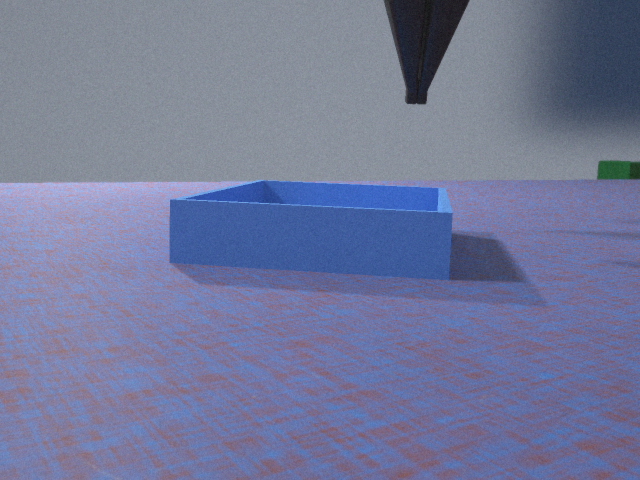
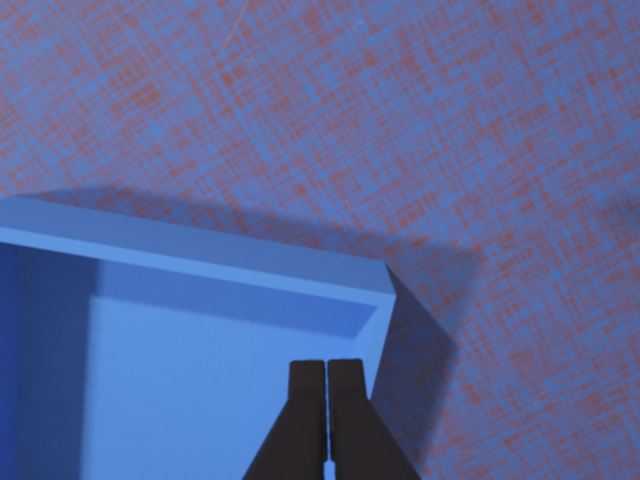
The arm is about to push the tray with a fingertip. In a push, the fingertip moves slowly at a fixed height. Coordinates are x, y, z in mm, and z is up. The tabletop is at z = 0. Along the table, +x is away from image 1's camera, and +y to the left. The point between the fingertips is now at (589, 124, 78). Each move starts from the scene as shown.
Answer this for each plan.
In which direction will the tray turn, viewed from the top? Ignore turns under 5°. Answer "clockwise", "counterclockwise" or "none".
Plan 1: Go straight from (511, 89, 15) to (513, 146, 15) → none
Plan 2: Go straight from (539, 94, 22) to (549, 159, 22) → counterclockwise
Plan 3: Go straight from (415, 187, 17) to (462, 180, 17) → none
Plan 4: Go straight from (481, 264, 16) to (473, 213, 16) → counterclockwise
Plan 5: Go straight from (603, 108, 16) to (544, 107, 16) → clockwise
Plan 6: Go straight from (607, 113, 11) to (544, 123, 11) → clockwise
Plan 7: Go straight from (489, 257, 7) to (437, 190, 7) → counterclockwise
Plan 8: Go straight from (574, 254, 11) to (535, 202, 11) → none
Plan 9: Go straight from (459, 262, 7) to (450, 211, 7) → counterclockwise
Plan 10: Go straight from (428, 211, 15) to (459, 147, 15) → counterclockwise
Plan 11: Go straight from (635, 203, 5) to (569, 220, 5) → counterclockwise
